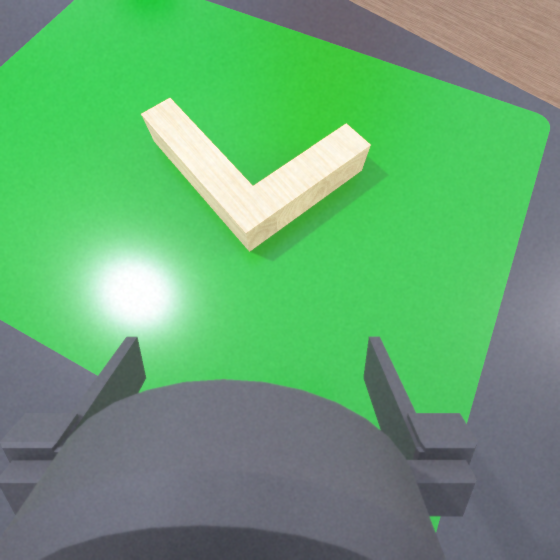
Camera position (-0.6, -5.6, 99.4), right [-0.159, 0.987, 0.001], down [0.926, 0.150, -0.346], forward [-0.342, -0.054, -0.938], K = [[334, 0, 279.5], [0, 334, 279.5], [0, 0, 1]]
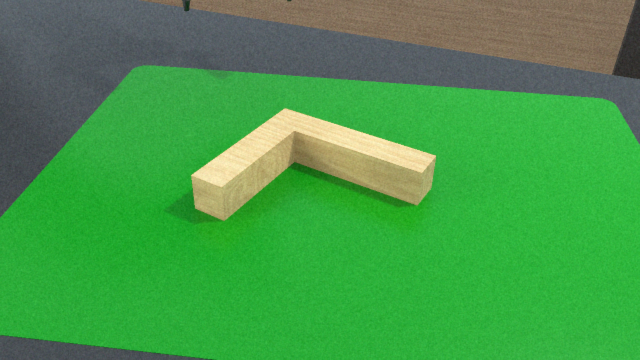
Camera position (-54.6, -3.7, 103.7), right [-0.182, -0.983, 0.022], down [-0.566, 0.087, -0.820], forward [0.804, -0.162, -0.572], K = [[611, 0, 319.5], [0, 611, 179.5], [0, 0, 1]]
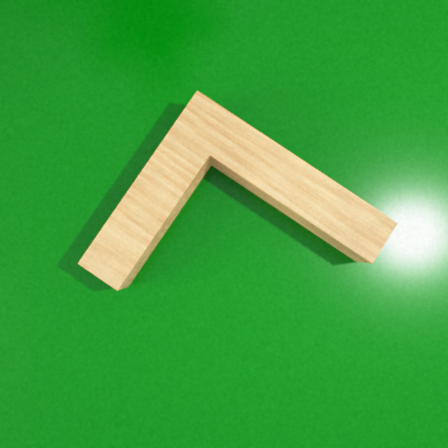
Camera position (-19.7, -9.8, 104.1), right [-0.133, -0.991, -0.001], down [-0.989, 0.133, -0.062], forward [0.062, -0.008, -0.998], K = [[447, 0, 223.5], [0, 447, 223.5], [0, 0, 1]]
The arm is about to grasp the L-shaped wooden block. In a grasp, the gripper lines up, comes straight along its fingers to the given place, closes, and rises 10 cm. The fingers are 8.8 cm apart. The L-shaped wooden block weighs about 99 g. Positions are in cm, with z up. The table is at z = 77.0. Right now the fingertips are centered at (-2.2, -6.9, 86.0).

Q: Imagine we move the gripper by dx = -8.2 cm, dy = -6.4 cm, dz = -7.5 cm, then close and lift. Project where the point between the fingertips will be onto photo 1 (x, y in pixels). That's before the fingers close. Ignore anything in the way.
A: (194, 238)

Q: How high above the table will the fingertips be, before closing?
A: 1.5 cm

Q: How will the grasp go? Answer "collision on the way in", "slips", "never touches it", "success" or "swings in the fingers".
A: collision on the way in
